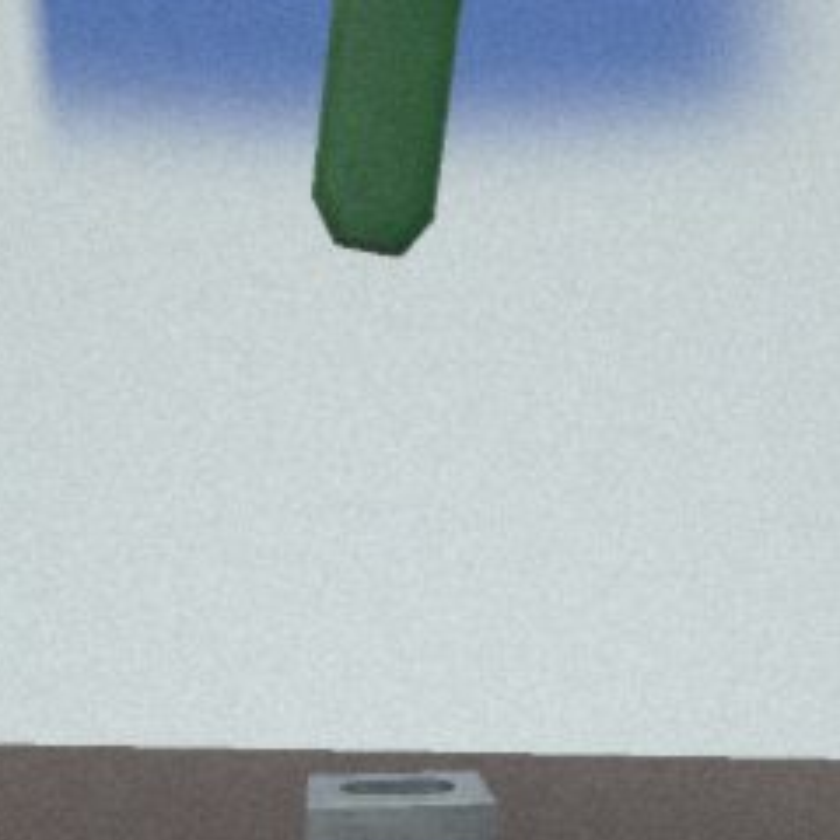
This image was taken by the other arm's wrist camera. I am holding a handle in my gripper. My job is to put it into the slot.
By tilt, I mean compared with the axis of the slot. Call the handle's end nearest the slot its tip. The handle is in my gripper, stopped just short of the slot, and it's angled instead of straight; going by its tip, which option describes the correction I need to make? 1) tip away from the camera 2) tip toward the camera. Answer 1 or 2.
1

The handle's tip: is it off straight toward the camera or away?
Toward, by 5°.

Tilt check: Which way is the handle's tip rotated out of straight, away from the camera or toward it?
The tip is rotated 5° toward the camera.

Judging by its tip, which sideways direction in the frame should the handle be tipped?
Right

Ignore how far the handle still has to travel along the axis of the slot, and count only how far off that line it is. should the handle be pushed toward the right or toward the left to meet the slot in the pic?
toward the right

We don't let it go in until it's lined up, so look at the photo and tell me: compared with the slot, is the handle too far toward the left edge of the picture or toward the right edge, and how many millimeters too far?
Toward the left edge, 2 mm

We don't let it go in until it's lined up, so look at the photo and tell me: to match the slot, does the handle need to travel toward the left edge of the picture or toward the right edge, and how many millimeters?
Toward the right edge, 2 mm
